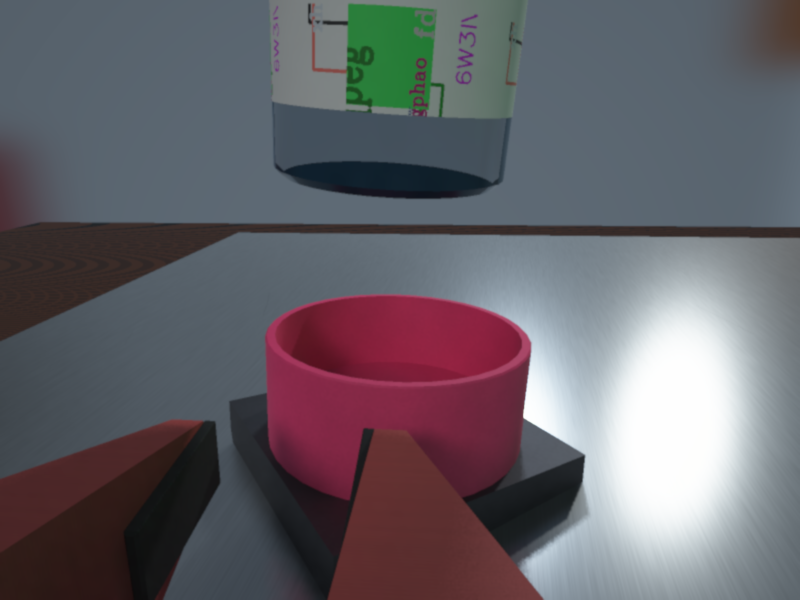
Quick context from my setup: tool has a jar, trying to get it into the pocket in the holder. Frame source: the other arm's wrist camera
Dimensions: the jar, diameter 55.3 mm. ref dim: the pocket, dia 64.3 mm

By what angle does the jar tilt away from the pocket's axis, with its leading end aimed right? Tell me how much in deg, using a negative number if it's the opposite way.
-1
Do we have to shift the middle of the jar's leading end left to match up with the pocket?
no
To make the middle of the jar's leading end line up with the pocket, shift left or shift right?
right
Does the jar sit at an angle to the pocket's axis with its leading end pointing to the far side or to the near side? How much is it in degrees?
far side, 5 degrees
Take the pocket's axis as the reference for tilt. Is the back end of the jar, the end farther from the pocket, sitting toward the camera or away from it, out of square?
Toward the camera
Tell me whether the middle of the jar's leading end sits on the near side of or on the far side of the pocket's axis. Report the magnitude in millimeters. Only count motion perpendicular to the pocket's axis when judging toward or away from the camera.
far side, 0.6 mm
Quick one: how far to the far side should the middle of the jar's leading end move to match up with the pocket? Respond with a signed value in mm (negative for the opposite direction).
-0.6
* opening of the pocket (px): (398, 330)
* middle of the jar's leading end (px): (389, 177)
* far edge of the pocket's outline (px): (398, 296)
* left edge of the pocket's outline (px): (278, 325)
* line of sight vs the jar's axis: 81 degrees
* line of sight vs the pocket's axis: 70 degrees
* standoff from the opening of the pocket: 39.5 mm
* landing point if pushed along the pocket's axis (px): (384, 328)
